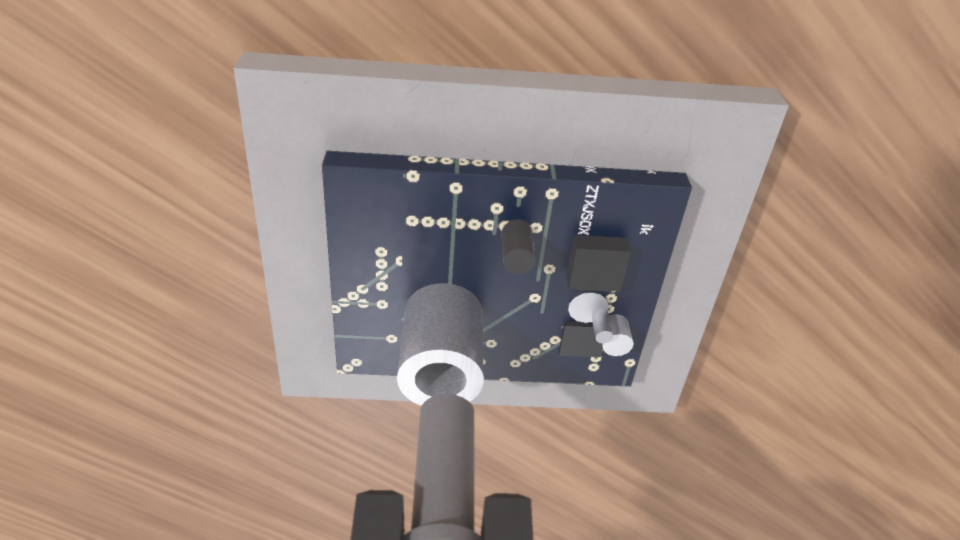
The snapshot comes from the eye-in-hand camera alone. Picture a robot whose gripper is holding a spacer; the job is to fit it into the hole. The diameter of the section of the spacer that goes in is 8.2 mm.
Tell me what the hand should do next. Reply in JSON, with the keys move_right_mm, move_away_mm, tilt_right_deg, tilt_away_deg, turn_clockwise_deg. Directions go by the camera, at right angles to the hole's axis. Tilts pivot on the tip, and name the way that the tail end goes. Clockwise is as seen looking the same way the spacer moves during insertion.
{"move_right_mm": -1.2, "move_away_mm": 3.2, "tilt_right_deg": 0, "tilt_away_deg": 0, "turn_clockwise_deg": 0}
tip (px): [447, 412]
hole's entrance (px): [440, 380]
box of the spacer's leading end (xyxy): [420, 393, 474, 429]
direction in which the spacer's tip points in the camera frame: [-0.01, -0.63, 0.78]
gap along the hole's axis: 9 mm
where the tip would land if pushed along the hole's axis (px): [448, 367]
